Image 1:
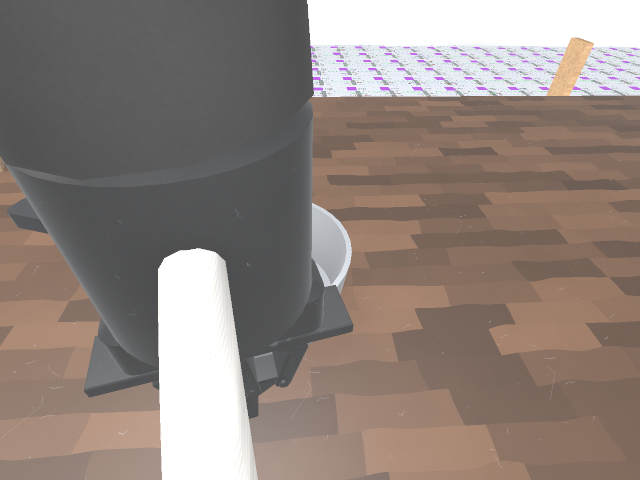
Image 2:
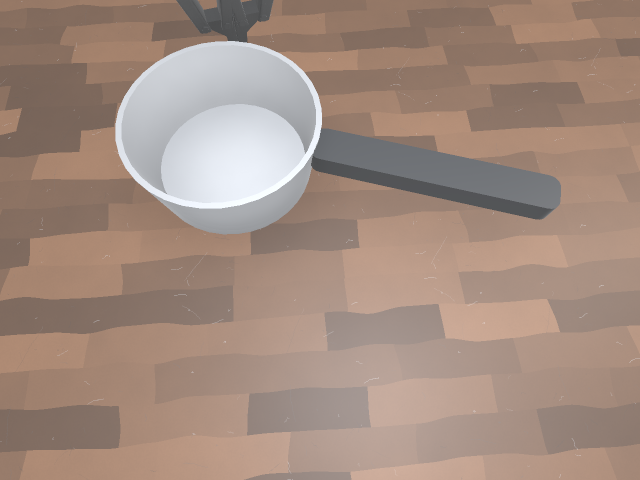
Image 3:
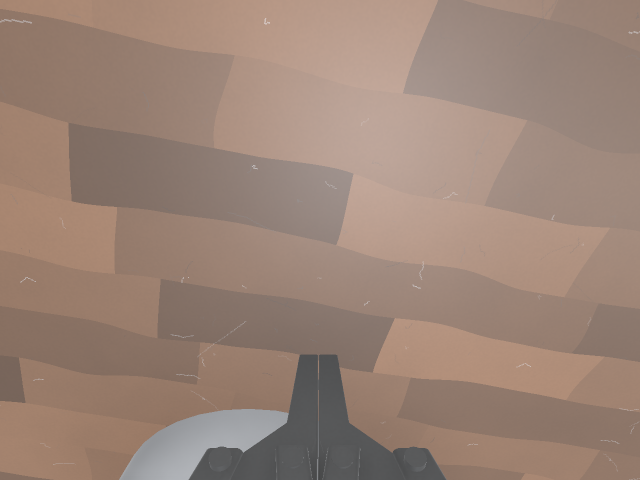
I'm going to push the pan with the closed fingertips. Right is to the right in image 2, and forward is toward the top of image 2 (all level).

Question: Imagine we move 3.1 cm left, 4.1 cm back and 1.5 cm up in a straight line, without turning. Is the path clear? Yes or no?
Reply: No
